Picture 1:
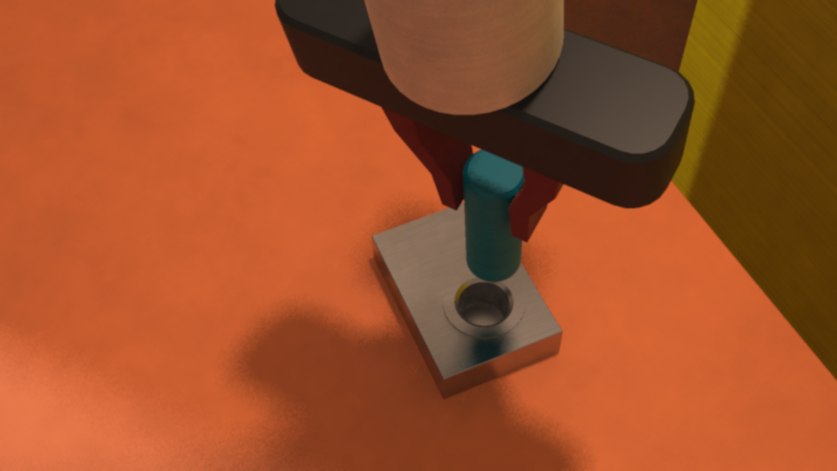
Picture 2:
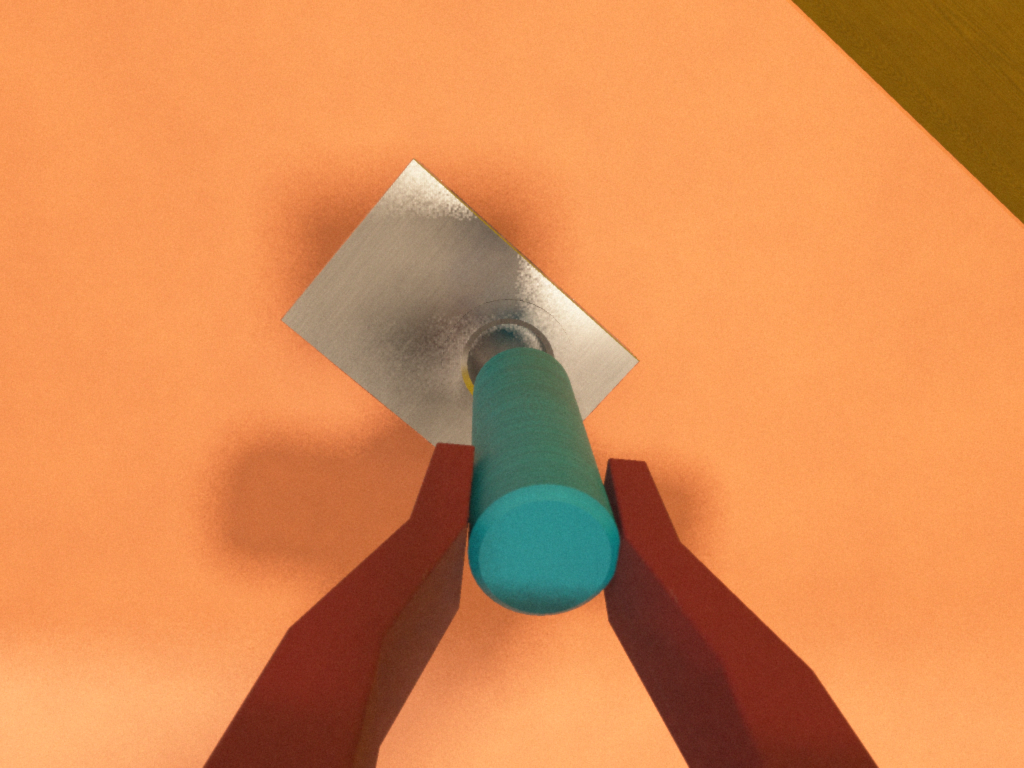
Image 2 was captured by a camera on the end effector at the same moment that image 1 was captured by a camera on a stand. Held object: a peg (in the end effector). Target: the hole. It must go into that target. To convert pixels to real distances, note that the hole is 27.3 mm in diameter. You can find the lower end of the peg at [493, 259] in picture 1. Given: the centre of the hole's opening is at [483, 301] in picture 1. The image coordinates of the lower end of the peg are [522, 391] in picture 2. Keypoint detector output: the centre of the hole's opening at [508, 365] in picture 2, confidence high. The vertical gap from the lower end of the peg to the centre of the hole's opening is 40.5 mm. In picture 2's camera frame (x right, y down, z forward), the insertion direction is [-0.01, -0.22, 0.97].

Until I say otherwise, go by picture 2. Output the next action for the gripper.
Swing the peg's back end 7° up in the image, pivoting on its tip. Move the peg 4 mm left and 1 mm down in the image. Then push it straight in.
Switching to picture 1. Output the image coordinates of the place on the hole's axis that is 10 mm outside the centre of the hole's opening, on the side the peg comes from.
[484, 291]
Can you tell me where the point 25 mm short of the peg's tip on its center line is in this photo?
[493, 235]
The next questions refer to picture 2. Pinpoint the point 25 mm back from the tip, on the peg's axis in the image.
[527, 427]
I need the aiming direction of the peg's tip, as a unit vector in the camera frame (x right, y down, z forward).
[-0.04, -0.34, 0.94]
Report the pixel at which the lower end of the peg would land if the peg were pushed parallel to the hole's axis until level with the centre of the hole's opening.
[518, 362]
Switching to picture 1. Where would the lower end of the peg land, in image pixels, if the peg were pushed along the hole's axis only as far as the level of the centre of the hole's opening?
[490, 302]
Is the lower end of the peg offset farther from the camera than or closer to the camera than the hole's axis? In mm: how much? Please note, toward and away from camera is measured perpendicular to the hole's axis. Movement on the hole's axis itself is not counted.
0 mm
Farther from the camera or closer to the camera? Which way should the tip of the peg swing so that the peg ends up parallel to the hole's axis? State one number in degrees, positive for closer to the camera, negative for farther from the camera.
7
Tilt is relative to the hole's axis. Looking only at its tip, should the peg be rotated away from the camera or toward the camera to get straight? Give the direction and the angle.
Toward the camera, 7°
